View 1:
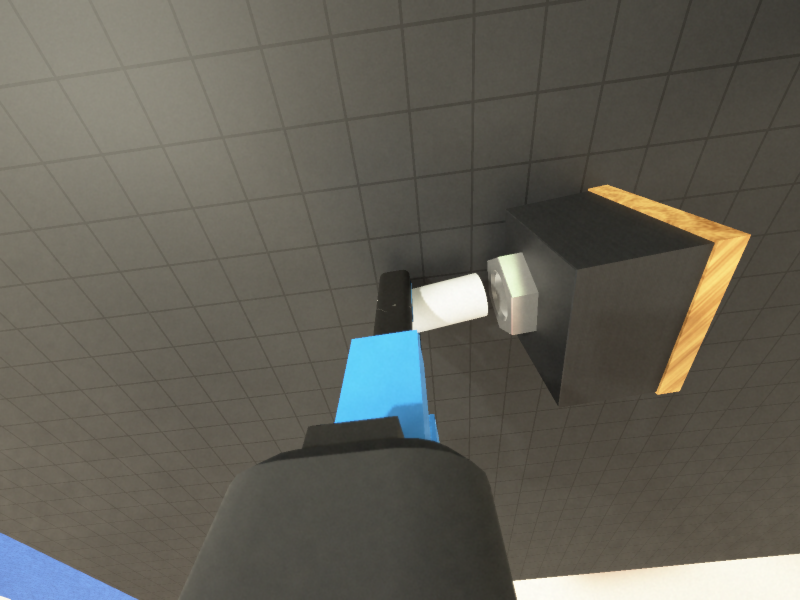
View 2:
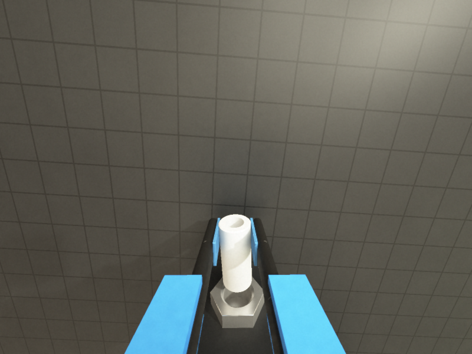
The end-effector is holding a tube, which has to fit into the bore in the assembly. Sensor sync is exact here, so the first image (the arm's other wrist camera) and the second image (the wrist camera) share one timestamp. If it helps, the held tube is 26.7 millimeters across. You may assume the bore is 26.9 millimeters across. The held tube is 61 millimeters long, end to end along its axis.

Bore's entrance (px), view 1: (498, 295)
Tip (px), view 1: (480, 294)
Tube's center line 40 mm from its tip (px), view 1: (415, 310)
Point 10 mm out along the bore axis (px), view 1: (481, 298)
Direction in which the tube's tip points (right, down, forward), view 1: [0.97, -0.24, -0.04]
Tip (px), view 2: (237, 279)
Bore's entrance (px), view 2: (237, 291)
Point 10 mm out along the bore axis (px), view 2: (237, 282)
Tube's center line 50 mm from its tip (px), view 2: (235, 233)
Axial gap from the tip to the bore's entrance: 9.7 mm
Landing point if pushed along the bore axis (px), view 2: (237, 287)
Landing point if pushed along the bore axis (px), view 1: (496, 291)
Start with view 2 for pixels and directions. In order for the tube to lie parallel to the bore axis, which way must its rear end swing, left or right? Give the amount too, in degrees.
Right, 1°
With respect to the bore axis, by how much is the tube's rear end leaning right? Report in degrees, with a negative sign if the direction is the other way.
-1
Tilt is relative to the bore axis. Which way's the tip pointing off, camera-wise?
Away from the camera.
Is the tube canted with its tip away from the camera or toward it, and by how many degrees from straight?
Tip away from the camera, 3°
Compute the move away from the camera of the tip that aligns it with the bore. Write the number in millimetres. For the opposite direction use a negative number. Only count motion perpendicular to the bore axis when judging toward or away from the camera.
-4.4
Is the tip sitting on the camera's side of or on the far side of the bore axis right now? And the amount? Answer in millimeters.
Far side, 4.4 mm
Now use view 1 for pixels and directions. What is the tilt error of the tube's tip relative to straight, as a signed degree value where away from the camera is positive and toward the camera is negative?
+2°
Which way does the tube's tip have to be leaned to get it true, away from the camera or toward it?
Toward
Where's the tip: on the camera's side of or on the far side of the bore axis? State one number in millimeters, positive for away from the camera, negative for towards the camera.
+3.5
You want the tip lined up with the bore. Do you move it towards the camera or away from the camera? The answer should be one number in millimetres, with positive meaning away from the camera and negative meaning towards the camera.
-3.5
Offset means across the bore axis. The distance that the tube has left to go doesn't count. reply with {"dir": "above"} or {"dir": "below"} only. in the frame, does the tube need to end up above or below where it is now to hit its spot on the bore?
{"dir": "below"}
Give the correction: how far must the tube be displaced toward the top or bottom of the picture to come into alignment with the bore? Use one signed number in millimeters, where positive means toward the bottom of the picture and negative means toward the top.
+2.7 mm
